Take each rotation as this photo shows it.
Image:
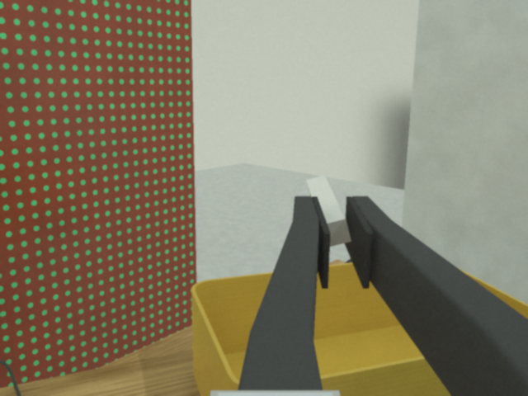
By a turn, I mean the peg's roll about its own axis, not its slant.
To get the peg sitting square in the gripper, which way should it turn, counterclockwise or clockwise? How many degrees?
16° clockwise
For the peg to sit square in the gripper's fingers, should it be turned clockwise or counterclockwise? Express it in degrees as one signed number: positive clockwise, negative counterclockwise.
16
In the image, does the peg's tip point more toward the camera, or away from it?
Away
